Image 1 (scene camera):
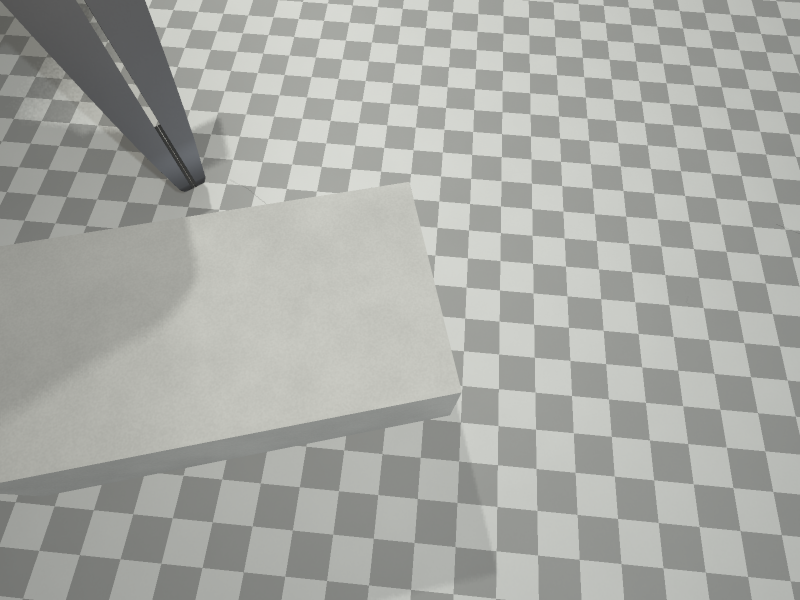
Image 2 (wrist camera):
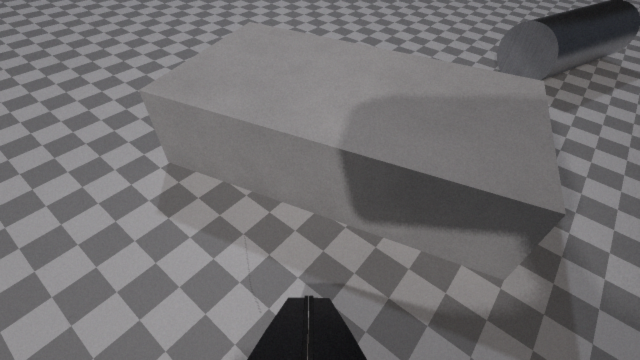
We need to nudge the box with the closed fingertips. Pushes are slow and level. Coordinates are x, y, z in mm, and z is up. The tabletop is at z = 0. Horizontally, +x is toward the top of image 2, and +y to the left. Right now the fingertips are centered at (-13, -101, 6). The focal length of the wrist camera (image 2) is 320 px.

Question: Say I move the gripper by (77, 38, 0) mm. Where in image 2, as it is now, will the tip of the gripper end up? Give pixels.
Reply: (234, 149)

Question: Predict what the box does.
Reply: It slides, and turns clockwise by about 15° (seen from above).

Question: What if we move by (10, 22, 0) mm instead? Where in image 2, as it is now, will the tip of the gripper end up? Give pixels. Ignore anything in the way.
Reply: (245, 277)

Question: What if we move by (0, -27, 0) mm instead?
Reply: (393, 308)
